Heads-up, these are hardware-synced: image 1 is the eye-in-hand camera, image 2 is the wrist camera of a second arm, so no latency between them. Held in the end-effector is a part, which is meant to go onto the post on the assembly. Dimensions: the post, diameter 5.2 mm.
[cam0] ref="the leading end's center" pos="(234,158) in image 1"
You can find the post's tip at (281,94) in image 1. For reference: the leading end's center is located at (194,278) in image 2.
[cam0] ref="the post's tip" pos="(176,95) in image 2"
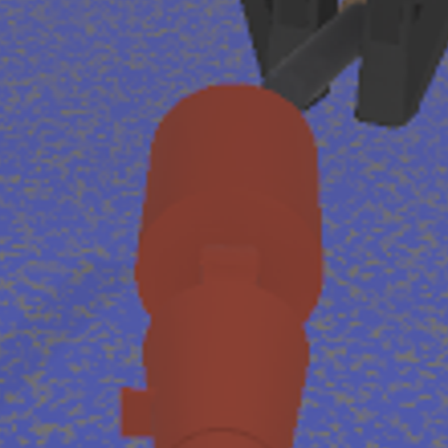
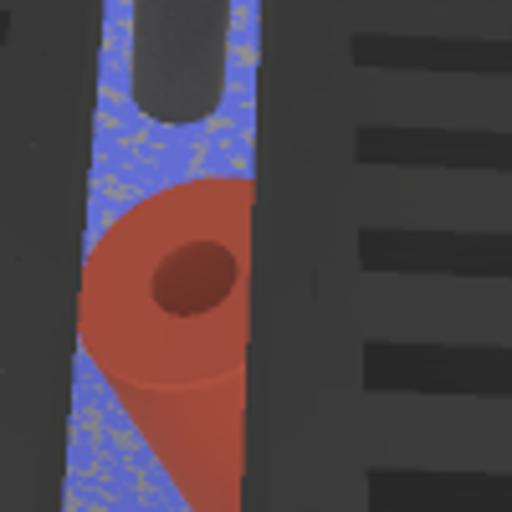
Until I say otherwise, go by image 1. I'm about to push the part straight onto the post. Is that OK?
Not yet. Tilt the part's rear end 21° left, pivoting on its leading end. Move the part 1.7 mm left. Then slide it straight on.
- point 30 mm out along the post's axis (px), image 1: (164,202)
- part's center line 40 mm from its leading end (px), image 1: (225,370)
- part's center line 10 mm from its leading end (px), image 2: (243,364)
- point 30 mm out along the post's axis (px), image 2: (158,390)
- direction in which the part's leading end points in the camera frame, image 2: [-0.31, -0.68, -0.66]
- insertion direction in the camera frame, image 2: [0.05, -0.72, -0.69]
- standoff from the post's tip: 17.5 mm
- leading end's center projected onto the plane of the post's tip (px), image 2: (207,94)
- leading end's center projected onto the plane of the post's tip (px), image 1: (297,99)
